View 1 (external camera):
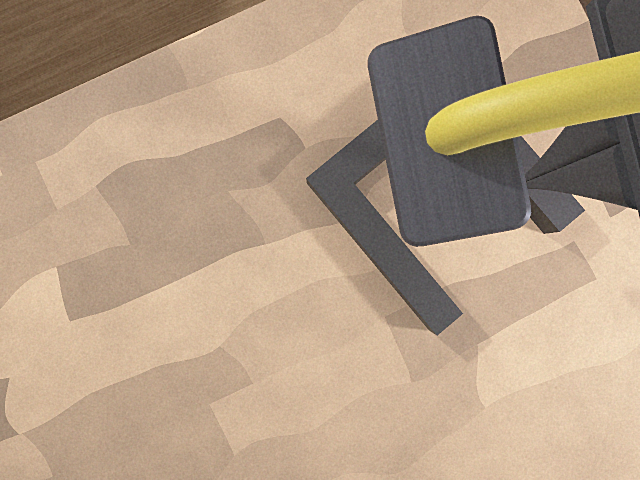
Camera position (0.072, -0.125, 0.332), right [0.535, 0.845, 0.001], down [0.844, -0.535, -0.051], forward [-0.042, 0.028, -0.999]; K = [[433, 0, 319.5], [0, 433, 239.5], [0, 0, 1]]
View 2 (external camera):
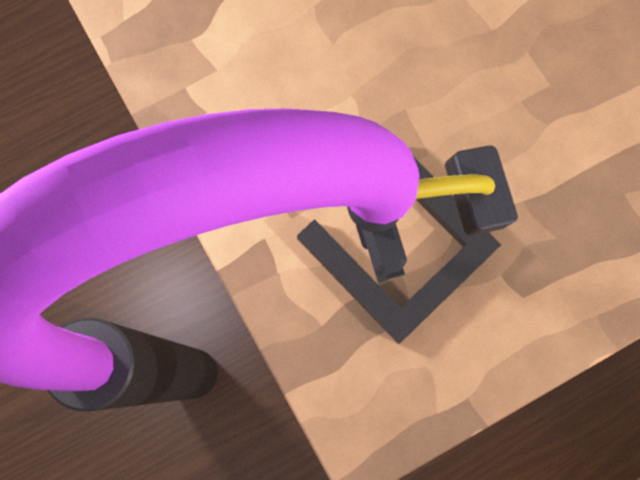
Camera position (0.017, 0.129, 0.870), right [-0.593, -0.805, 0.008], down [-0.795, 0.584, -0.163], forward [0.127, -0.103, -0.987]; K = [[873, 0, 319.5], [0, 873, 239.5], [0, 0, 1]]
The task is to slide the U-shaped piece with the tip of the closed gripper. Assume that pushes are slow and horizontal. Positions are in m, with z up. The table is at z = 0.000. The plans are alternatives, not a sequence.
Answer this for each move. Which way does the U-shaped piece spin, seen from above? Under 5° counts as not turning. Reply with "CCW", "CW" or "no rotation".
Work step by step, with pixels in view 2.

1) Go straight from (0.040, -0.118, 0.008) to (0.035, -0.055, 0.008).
Center of mass: (408, 252)
Path: (497, 218) to (451, 259)
Looking along the push, its line passes 0.033 m left of the center of mass.
Pushing on the left turns it clockwise.
Answer: CW

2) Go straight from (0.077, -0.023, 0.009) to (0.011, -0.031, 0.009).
Center of mass: (408, 252)
Path: (400, 243) to (446, 291)
Looking along the push, its line passes 0.001 m left of the center of mass.
That leaves almost no lever to turn it.
Answer: no rotation

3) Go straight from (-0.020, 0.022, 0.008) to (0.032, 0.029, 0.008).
Center of mass: (408, 252)
Path: (423, 349) to (386, 311)
Looking along the push, its line passes 0.057 m left of the center of mass.
Pushing on the left turns it clockwise.
Answer: CW

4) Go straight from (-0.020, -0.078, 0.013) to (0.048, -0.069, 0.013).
Center of mass: (408, 252)
Path: (504, 289) to (455, 239)
Looking along the push, its line passes 0.043 m right of the center of mass.
Pushing on the right turns it counterclockwise.
Answer: CCW

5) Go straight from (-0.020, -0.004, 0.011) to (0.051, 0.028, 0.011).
Center of mass: (408, 252)
Path: (445, 333) to (374, 294)
Looking along the push, its line passes 0.053 m left of the center of mass.
Pushing on the left turns it clockwise.
Answer: CW

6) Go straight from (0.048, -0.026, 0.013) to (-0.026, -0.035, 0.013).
Center of mass: (408, 252)
Path: (420, 264) to (474, 319)
The line of the push goes through the center of mass.
That leaves almost no lever to turn it.
Answer: no rotation
